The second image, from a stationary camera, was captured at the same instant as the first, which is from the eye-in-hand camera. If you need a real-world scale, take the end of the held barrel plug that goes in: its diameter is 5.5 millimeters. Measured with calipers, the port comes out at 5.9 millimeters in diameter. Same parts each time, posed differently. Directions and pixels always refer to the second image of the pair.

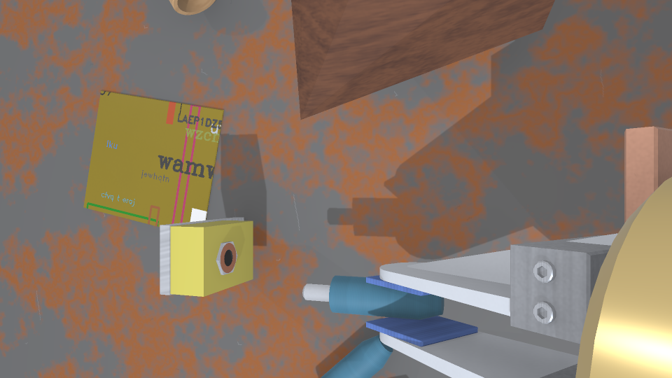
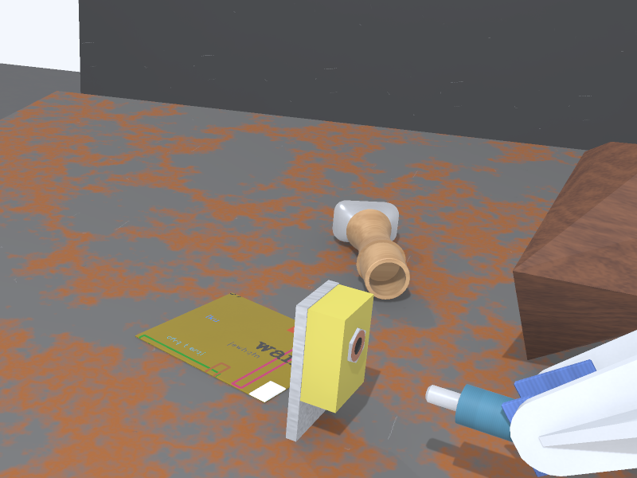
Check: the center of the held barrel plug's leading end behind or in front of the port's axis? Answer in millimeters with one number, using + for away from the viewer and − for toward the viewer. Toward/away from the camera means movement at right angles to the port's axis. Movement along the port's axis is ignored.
-8
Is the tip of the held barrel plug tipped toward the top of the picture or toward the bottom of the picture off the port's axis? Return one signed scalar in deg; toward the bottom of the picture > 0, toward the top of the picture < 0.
0

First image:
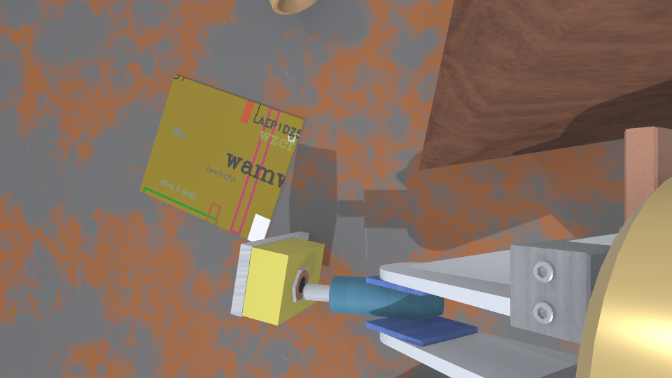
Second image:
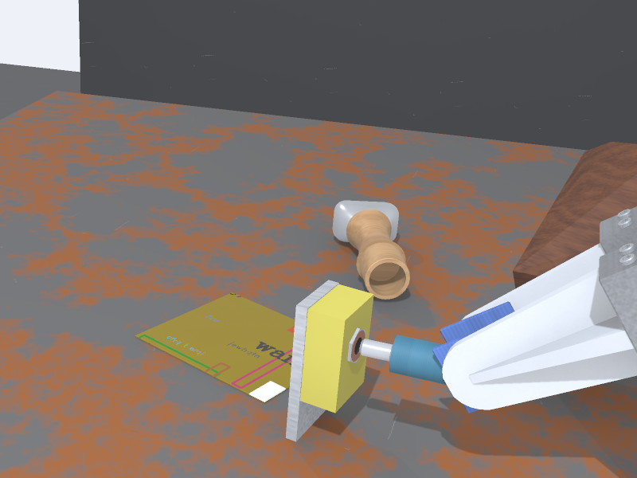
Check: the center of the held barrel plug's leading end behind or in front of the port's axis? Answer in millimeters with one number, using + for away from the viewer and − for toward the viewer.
-2
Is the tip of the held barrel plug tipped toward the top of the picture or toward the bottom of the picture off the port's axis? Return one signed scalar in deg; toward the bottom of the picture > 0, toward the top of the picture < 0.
5

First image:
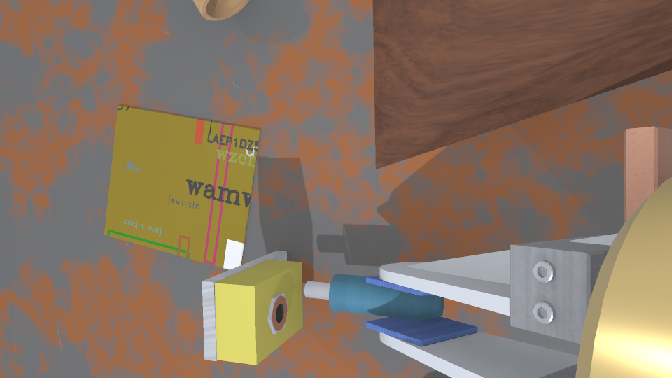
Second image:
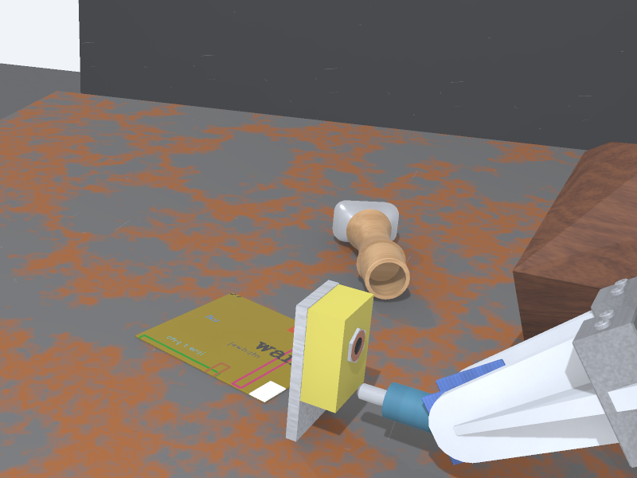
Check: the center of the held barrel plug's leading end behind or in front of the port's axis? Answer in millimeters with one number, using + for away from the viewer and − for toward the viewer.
12
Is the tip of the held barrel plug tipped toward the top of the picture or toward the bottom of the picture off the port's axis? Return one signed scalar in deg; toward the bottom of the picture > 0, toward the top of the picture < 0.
1

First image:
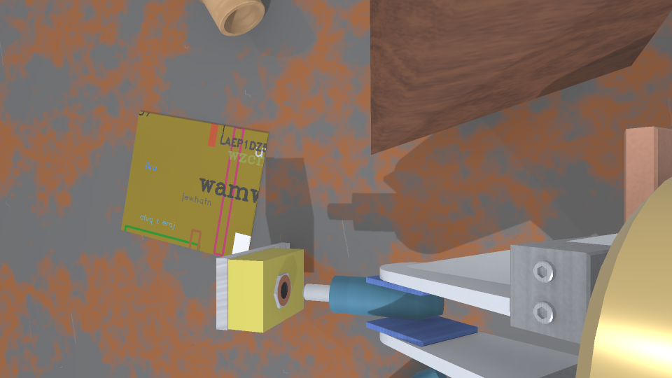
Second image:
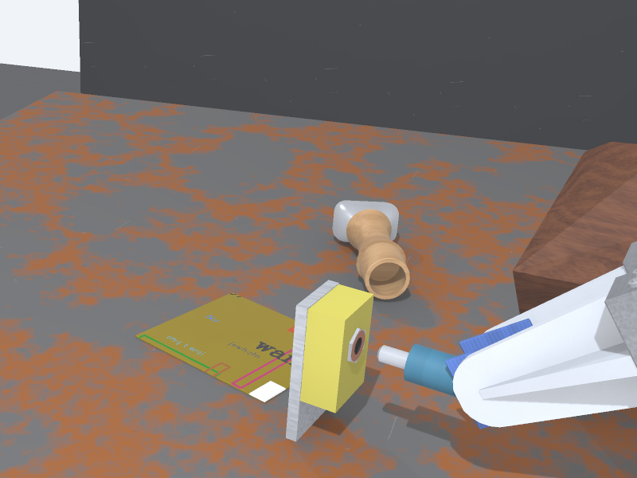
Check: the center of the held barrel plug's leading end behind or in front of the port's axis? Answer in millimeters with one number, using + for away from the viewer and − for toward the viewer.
0
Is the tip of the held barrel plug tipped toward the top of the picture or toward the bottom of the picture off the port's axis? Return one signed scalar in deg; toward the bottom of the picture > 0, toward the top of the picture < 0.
0

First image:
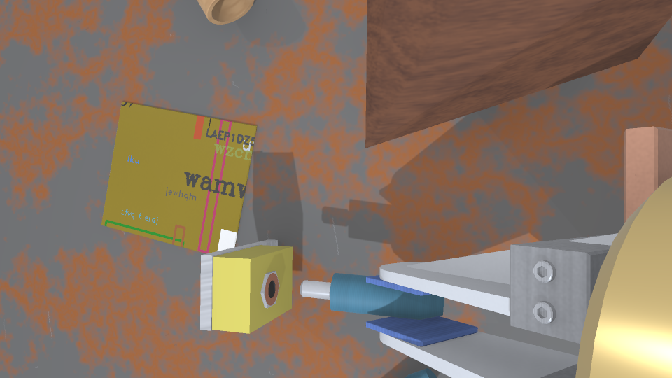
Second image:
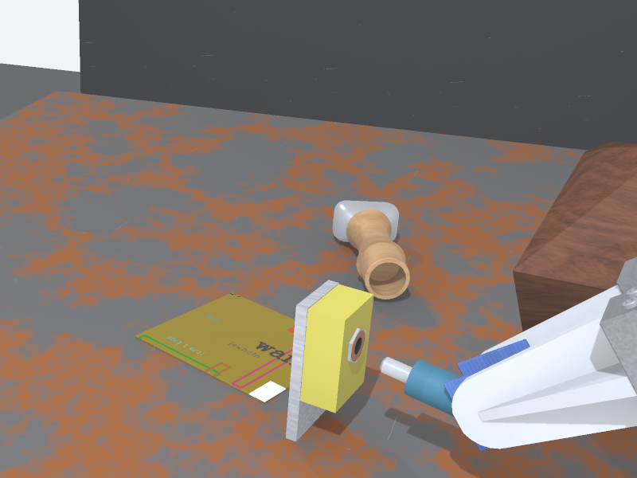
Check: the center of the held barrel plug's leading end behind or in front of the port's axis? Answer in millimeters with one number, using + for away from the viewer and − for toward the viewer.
2
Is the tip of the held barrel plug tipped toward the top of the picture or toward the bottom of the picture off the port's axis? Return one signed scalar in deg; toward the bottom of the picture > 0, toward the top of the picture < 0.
-6

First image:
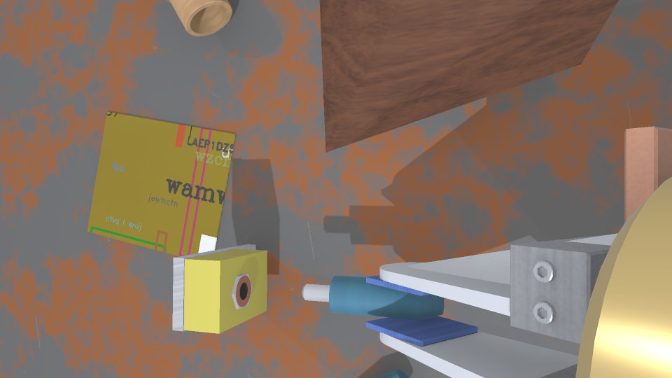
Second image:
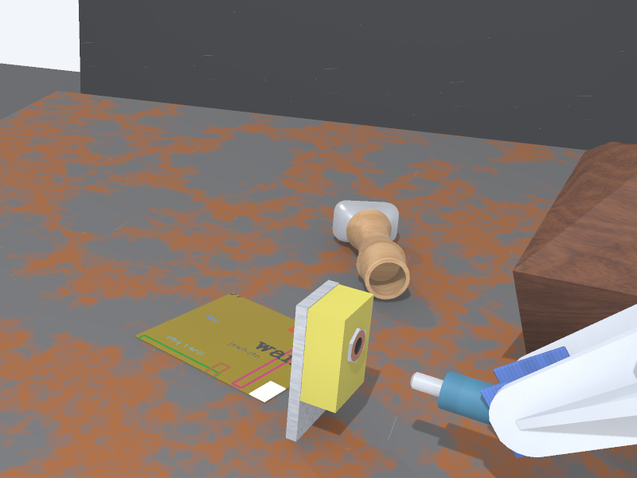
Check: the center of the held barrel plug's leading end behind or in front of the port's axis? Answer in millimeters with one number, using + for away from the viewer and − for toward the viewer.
3
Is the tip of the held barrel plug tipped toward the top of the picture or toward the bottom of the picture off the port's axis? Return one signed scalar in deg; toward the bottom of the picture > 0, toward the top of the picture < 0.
0
